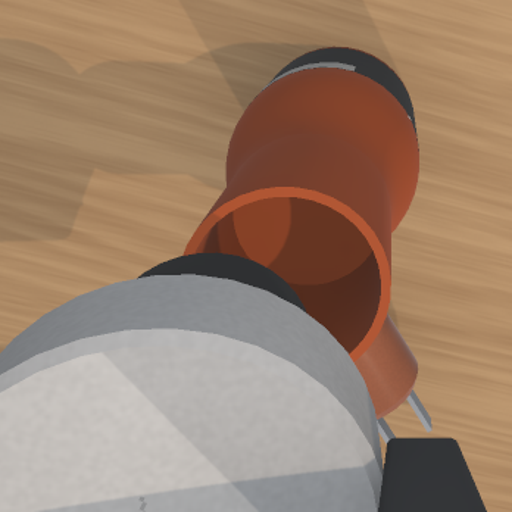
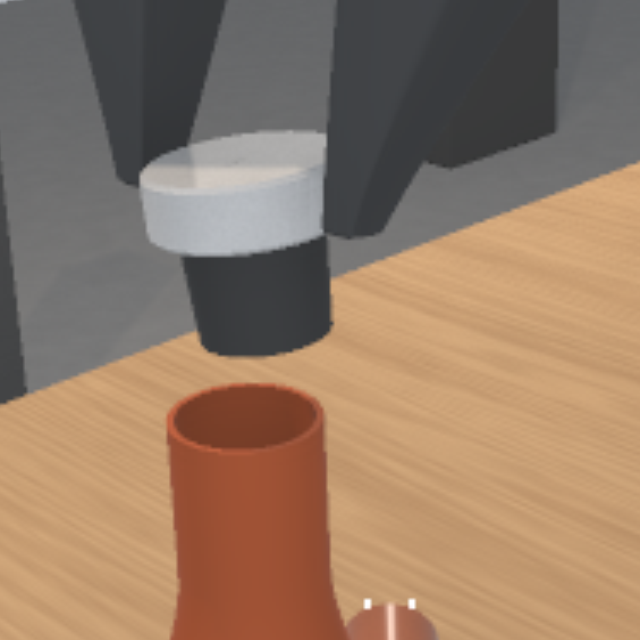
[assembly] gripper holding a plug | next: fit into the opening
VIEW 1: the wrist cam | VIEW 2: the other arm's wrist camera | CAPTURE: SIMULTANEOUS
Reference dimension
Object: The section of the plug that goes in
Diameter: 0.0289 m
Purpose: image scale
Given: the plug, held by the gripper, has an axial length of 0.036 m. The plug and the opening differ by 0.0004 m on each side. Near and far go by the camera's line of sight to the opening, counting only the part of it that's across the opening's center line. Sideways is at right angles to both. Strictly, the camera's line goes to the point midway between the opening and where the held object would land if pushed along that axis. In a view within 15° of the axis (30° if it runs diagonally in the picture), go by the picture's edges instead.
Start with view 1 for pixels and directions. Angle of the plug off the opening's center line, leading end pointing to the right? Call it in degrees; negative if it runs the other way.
-5
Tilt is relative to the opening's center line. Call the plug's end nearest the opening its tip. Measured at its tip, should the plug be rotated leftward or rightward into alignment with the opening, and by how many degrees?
Rightward, 5°
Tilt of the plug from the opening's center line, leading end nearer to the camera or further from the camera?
Further
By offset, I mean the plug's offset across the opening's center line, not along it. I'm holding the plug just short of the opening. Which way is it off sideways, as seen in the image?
Left.
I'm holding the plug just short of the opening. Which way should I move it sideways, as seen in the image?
Right.
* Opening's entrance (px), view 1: (285, 288)
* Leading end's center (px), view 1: (208, 352)
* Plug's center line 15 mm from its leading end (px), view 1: (189, 419)
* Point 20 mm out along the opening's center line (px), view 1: (264, 353)
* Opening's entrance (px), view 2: (244, 416)
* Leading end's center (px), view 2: (266, 331)
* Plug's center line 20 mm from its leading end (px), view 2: (252, 236)
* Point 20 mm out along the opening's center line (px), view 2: (239, 327)
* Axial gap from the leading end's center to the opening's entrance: 20.6 mm
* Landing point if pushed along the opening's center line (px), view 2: (271, 425)
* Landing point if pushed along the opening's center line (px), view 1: (239, 284)
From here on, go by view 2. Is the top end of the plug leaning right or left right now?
Left
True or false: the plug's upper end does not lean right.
true
